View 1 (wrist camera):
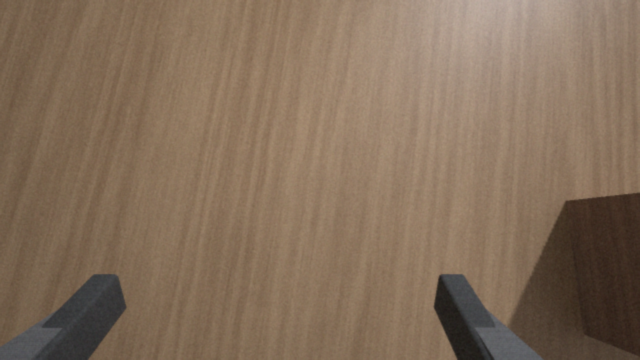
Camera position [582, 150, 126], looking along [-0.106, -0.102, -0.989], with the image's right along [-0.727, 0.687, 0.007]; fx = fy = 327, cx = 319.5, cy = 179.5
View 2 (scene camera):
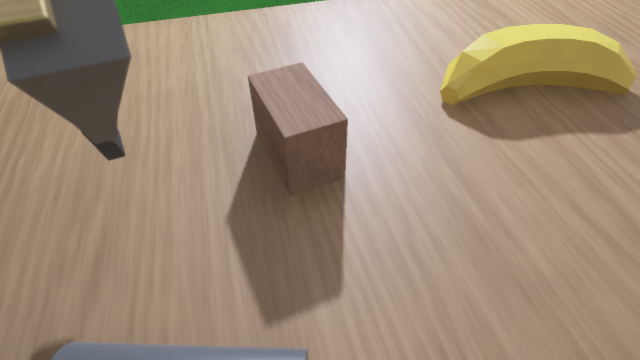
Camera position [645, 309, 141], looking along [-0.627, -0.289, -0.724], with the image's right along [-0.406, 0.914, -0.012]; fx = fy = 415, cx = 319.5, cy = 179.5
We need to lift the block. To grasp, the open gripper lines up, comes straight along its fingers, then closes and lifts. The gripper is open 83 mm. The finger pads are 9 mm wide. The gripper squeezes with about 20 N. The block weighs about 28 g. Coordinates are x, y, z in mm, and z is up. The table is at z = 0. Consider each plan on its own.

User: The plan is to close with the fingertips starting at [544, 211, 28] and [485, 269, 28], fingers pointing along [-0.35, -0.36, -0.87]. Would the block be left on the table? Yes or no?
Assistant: No

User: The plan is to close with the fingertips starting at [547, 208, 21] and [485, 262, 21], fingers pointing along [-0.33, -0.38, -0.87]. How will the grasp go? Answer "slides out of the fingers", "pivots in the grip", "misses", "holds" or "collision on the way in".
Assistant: holds

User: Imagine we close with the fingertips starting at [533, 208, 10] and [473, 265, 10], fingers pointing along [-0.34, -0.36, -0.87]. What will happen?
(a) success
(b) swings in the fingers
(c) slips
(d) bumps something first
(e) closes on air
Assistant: a

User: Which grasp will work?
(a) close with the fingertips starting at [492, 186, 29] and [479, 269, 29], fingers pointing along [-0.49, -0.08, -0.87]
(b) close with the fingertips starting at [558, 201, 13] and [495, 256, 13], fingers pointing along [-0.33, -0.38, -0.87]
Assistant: (b)

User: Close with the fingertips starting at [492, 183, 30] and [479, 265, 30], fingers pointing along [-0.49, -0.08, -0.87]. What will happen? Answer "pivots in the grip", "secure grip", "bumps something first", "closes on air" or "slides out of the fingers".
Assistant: slides out of the fingers

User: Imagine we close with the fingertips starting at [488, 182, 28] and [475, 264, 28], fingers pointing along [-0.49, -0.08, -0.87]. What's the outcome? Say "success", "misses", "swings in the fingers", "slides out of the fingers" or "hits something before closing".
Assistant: slides out of the fingers

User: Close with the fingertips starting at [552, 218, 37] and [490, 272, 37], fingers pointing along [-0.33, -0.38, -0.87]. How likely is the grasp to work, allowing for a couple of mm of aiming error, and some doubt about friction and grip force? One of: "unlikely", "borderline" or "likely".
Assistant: borderline

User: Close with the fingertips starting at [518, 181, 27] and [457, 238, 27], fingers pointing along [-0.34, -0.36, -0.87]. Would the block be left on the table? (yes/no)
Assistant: yes

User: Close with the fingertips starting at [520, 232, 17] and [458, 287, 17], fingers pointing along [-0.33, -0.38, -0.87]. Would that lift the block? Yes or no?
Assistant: No

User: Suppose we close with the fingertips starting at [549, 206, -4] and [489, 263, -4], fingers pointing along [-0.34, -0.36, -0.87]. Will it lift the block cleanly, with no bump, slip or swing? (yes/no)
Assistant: no

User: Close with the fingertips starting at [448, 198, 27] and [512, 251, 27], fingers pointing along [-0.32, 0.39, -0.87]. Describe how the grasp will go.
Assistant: A finger hits the block on the way in.
